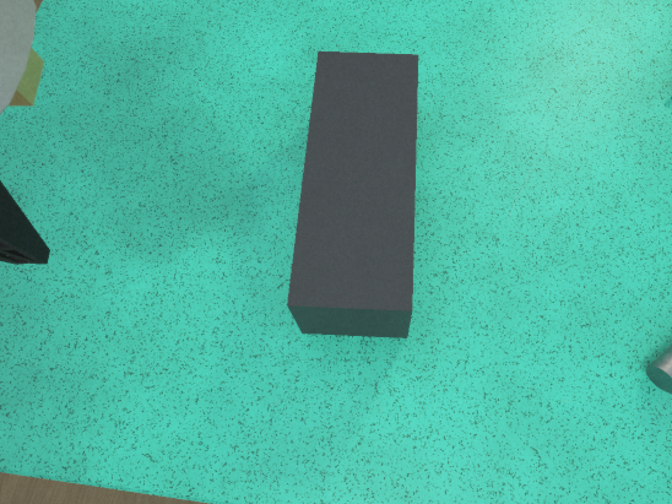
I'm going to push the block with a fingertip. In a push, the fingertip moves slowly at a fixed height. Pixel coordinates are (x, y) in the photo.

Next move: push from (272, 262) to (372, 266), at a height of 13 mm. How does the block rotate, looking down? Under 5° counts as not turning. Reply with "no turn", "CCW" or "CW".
CCW
